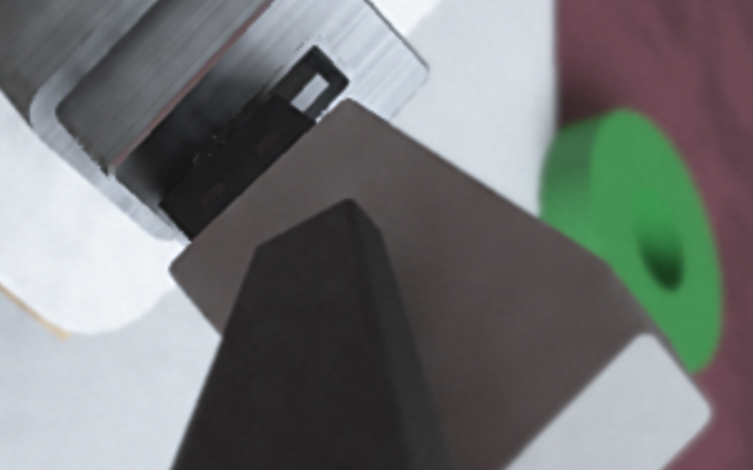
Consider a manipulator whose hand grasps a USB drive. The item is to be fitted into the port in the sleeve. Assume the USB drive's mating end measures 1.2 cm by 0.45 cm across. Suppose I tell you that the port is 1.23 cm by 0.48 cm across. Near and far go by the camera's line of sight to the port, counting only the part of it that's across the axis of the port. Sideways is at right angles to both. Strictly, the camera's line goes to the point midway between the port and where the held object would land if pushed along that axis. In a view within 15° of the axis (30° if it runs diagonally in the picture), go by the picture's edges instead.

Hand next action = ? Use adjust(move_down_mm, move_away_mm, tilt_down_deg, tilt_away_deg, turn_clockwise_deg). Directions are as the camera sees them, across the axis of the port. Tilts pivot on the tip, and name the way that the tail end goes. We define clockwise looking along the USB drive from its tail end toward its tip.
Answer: adjust(-4.6, 0.4, 1, 8, -4)
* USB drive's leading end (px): (234, 168)
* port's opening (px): (276, 122)
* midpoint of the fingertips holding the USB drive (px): (384, 306)
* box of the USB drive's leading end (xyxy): [155, 91, 311, 245]
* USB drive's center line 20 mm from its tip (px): (332, 254)
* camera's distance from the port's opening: 12.7 cm
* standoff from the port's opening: 0.0005 m
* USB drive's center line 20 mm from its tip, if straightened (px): (356, 284)
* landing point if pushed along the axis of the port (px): (232, 165)
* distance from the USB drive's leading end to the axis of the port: 0.0046 m
